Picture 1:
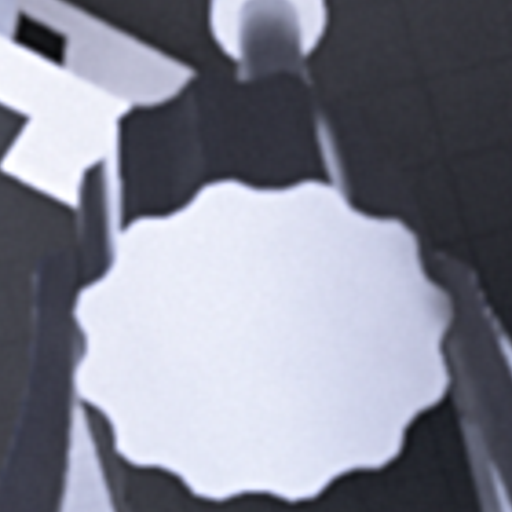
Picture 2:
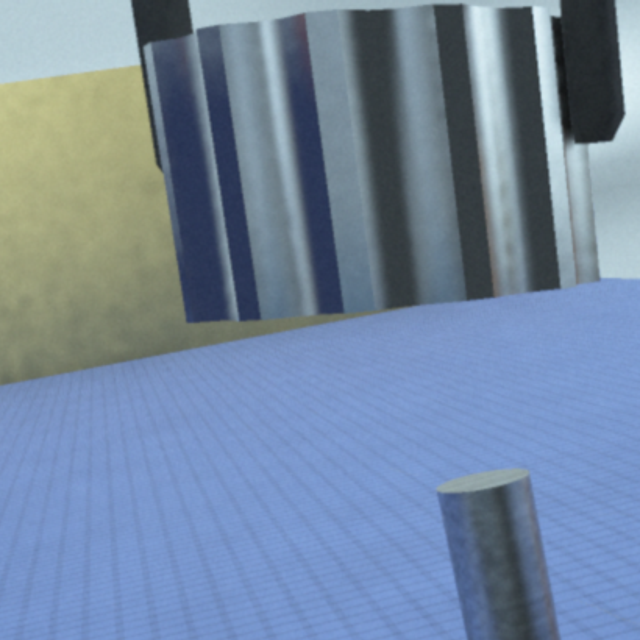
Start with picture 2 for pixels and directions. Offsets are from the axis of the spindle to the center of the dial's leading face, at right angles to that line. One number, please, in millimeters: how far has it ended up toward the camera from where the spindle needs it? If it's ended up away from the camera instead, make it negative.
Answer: -2 mm
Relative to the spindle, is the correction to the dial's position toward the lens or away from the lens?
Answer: Toward the lens
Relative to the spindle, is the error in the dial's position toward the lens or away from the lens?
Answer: Away from the lens
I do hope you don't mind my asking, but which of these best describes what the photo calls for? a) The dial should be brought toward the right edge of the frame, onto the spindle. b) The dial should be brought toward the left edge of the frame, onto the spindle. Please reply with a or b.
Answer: a
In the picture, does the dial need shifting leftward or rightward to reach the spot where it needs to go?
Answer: It needs shifting rightward.
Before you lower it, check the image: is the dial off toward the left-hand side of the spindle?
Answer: Yes
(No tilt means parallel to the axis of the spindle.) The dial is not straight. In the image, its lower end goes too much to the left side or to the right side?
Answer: left
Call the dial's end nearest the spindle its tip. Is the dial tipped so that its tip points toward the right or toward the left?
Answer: Its tip points toward the left.
